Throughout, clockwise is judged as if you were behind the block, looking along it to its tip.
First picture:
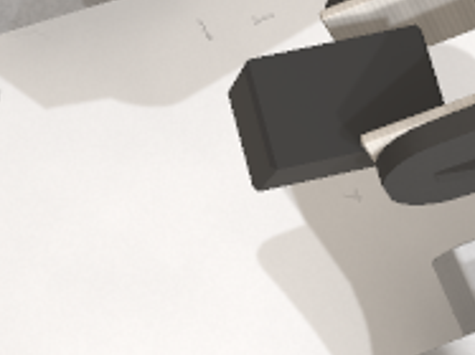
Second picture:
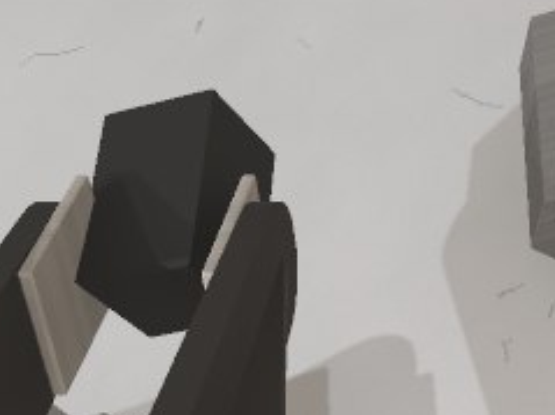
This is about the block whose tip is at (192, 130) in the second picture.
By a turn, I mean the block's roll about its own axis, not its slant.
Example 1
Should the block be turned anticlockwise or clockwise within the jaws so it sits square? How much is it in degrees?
17° clockwise
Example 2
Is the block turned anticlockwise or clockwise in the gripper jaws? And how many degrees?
17° anticlockwise
